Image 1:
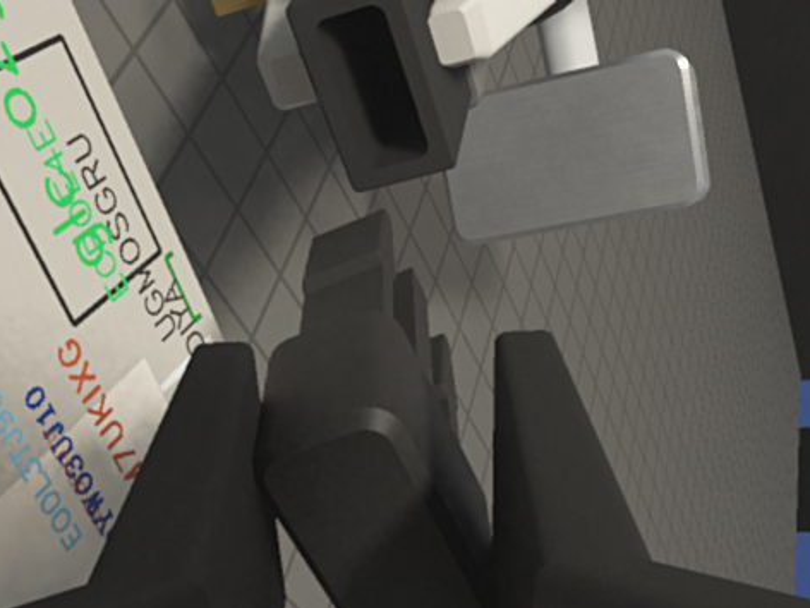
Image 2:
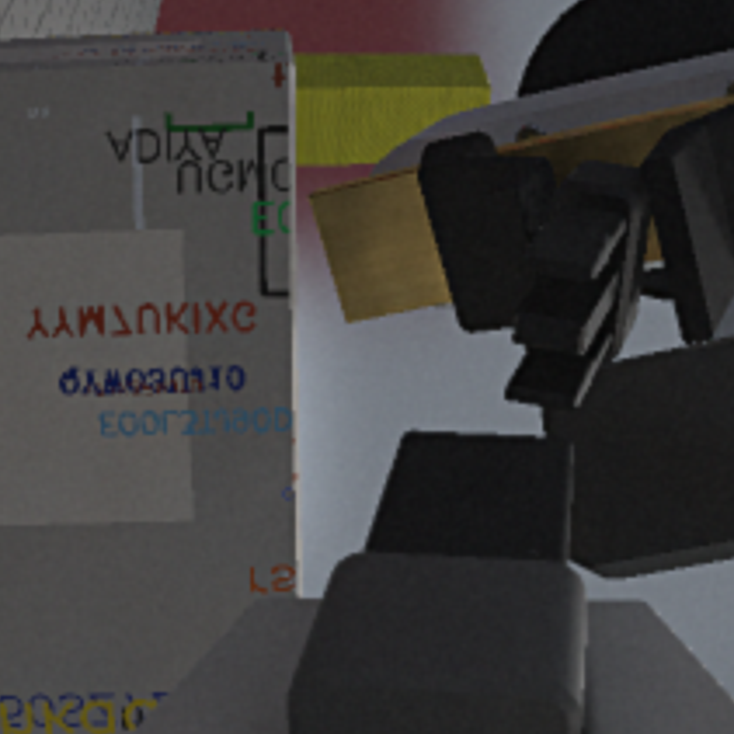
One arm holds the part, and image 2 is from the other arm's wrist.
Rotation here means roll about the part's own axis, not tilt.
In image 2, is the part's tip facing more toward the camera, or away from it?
toward

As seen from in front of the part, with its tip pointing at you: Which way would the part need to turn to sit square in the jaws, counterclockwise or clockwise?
counterclockwise
